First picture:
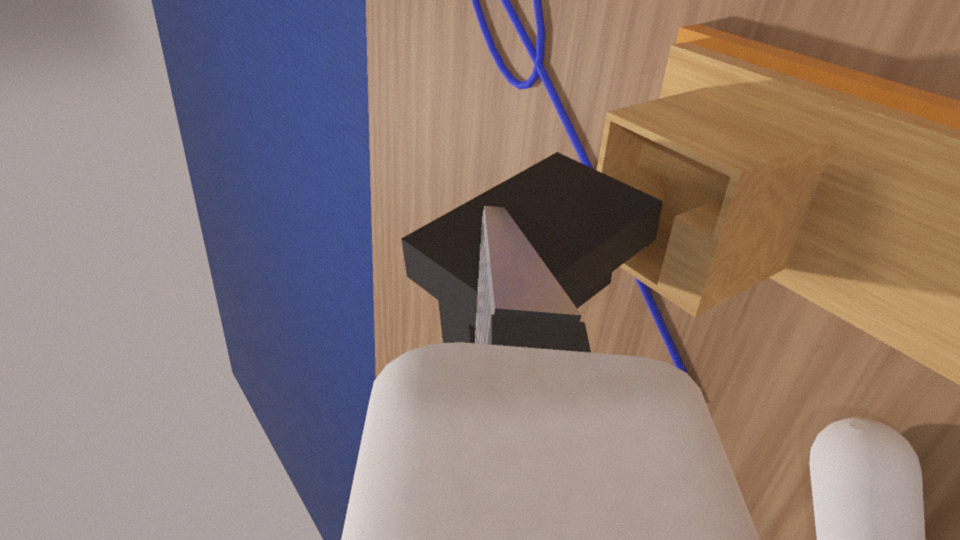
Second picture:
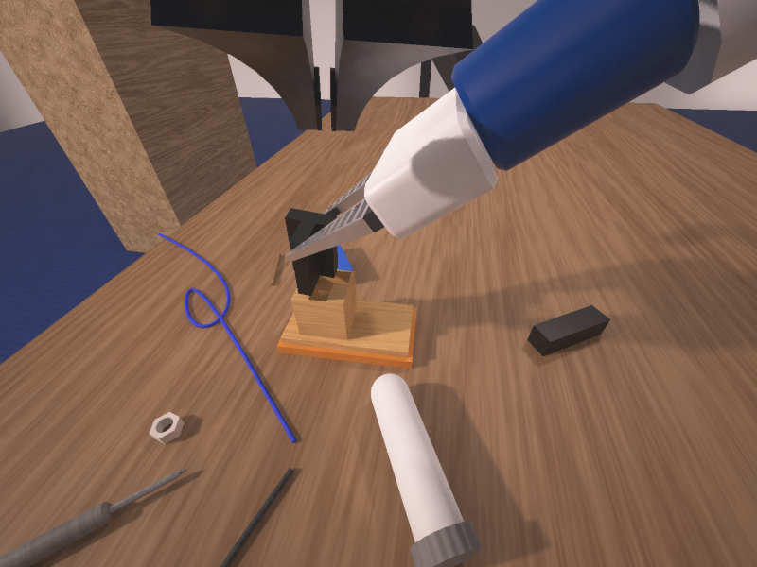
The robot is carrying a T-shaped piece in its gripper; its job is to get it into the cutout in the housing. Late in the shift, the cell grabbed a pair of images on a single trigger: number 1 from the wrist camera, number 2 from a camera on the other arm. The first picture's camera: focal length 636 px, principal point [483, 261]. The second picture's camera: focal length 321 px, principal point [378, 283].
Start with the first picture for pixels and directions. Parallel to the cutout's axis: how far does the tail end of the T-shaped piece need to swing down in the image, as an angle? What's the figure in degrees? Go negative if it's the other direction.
-10
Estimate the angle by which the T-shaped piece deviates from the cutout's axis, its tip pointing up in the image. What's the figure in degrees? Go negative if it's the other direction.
+10
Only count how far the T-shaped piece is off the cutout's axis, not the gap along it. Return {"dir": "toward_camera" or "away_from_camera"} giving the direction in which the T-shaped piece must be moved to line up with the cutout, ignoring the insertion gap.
{"dir": "toward_camera"}
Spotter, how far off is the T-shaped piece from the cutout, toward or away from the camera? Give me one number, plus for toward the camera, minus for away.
-8.5 mm
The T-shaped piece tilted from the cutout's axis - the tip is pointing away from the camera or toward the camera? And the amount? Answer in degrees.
0°
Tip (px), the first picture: [601, 227]
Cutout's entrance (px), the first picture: [650, 213]
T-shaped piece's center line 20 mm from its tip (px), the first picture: [548, 264]
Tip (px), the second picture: [311, 278]
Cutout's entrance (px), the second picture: [324, 284]
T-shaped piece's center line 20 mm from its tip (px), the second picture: [309, 260]
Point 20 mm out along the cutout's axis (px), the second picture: [320, 264]
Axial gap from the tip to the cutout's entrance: 0.92 cm
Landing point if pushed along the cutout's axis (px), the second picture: [313, 288]
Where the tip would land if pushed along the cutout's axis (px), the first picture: [626, 218]
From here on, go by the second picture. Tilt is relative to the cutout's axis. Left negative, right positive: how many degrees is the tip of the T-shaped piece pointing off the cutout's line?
-3°
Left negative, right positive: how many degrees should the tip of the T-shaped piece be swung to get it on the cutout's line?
3°
